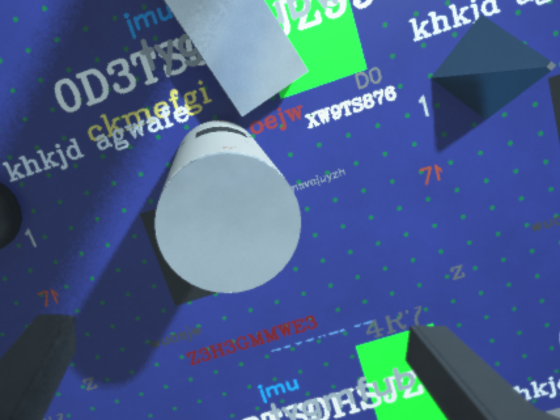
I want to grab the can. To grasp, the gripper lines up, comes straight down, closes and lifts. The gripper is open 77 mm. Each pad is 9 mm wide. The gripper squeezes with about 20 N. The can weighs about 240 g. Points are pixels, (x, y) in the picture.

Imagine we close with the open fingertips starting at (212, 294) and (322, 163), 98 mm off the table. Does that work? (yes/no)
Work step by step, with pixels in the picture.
Way in: clear.
The fingers overlap it by 36 mm from their tips.
They meet a corner or a slope.
That's too steep for friction to hold.
Answer: no
